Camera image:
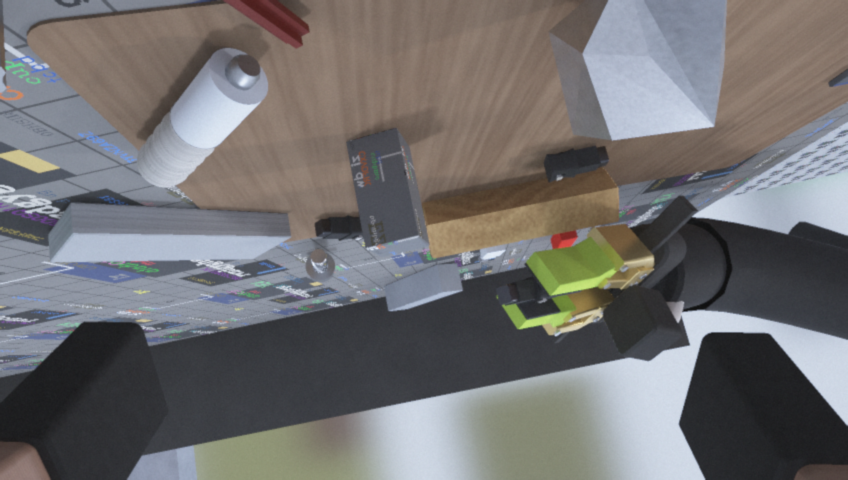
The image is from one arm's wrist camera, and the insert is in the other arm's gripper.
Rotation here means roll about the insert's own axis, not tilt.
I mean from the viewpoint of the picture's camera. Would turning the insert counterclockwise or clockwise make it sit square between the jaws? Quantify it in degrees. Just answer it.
26° counterclockwise
